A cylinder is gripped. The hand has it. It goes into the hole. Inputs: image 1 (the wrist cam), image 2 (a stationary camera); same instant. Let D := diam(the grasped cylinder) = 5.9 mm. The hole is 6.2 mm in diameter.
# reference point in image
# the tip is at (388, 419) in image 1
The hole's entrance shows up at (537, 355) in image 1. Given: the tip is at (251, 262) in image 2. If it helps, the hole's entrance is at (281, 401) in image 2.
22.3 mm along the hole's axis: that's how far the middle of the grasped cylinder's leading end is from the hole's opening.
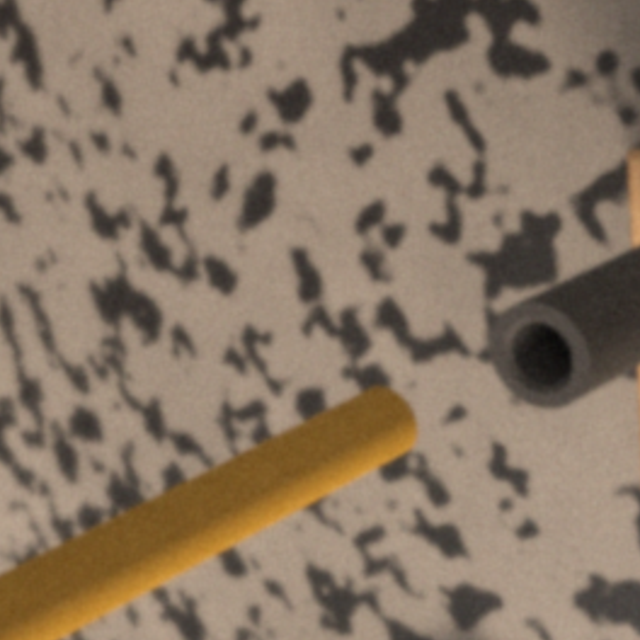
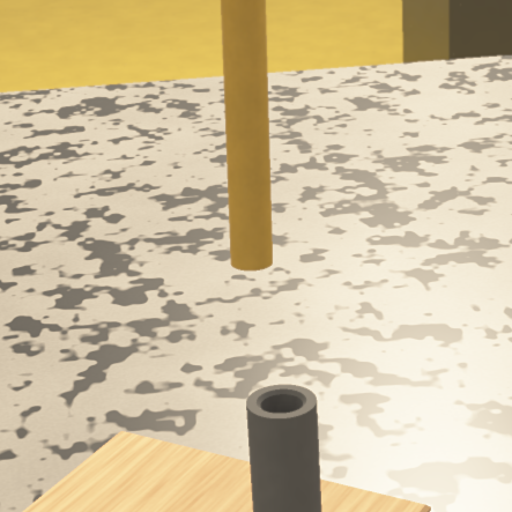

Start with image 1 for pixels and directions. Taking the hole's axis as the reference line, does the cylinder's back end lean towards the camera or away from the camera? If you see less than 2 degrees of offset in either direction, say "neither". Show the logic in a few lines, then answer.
If it were straight, the cylinder would be seen about 47° from end-on
It's seen about 48° from end-on
Its back end leans 48 - 47 = 1° away from the camera, so its tip points towards the camera
Final answer: neither

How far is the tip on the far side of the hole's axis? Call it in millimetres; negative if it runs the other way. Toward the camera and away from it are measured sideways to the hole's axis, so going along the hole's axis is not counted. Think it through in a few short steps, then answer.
Image 1: tip at (388, 419), hole at (537, 355)
Image 2: tip at (251, 262), hole at (281, 401)
Let g be the gap along the axis, d the offset away from image 1's camera, and s the offset downward in image 1
s ≈ -0.9 mm
In image 1 it looks 12.1 mm out along the axis: 0.65 g + 0.76 d = 12.1
In image 2 it looks 19.2 mm out along the axis: 0.88 g + 0.48 s = 19.2
Solving: g = 22.3 mm, d = -3.2 mm
Final answer: -3.2

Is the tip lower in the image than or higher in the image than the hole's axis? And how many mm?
0.9 mm higher

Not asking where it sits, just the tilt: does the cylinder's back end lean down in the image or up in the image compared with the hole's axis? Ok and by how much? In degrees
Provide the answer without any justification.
1 degree down
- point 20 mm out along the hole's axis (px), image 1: (389, 431)
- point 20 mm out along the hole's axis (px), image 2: (274, 274)
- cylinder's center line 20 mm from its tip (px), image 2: (247, 124)
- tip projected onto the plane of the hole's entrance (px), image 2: (260, 405)
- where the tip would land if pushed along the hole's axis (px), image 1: (558, 334)
